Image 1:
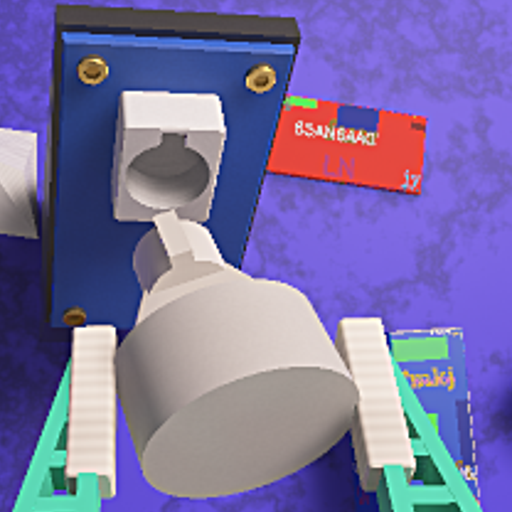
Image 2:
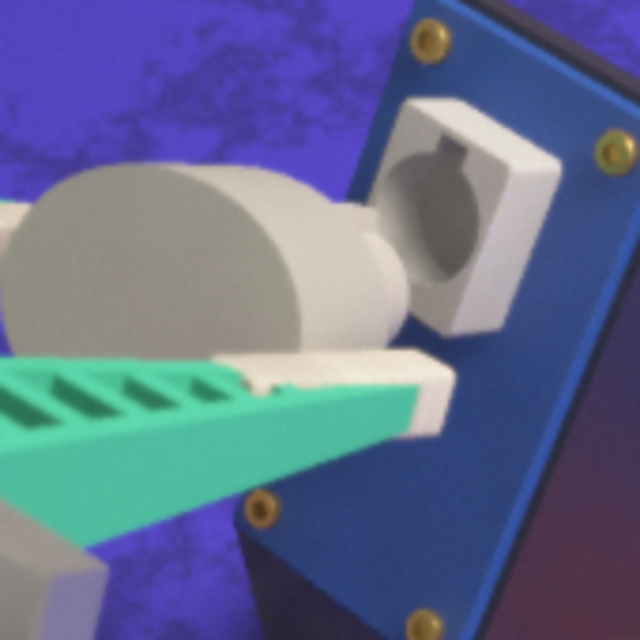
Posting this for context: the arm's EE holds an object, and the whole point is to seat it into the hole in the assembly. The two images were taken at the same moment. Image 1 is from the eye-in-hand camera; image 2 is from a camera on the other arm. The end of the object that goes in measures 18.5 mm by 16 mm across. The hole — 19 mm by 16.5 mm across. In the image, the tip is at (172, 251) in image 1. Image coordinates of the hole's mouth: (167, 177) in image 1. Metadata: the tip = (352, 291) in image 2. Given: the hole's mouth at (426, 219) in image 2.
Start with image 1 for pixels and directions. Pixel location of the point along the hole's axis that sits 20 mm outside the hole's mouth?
(176, 253)

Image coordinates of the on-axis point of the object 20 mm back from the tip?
(203, 323)

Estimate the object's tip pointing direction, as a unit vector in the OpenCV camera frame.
[-0.26, -0.66, 0.70]

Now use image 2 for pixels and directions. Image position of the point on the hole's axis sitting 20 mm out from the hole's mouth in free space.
(321, 224)

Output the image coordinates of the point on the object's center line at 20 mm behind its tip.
(270, 299)

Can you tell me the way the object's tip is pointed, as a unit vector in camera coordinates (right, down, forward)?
[0.35, -0.15, 0.92]

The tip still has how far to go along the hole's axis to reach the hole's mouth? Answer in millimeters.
11.0 mm

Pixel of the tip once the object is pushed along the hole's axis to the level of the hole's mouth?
(408, 286)

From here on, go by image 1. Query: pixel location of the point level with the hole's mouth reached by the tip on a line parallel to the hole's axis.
(167, 211)

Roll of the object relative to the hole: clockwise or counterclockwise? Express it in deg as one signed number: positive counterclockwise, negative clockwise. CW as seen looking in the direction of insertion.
16

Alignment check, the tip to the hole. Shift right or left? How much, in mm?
0.8 mm right

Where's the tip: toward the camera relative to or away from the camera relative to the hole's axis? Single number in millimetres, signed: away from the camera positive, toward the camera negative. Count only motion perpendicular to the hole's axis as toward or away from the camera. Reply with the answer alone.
9.0

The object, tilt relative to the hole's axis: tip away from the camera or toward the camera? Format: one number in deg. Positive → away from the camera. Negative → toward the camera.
4

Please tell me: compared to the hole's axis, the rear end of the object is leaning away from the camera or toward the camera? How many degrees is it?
4° toward

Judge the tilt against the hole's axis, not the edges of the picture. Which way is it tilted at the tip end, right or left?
left
